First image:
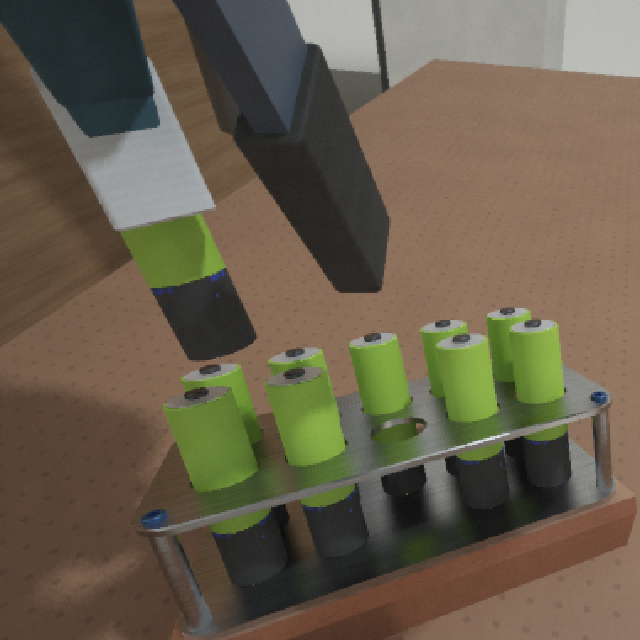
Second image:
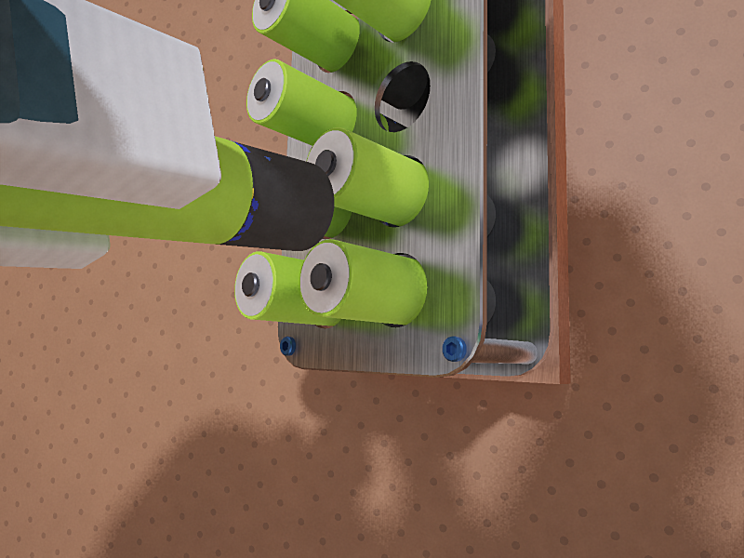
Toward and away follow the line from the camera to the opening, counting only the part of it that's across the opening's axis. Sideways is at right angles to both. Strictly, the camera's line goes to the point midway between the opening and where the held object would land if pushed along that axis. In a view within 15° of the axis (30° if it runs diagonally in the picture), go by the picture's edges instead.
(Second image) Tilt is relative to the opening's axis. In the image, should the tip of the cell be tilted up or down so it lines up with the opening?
down
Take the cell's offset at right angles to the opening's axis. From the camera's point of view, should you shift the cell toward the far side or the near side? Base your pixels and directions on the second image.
The far side
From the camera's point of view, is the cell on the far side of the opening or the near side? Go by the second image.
The near side
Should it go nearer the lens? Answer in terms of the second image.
No
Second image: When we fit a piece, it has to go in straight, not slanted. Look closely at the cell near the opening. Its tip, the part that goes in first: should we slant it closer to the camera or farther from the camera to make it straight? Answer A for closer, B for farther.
A
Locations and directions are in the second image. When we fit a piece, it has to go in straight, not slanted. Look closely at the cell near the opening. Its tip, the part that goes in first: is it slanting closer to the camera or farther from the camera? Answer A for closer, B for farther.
B
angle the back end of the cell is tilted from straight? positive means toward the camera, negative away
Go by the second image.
+8°
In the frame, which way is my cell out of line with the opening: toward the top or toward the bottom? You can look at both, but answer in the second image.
bottom
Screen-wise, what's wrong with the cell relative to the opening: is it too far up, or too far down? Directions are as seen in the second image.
It's too far down on the screen.
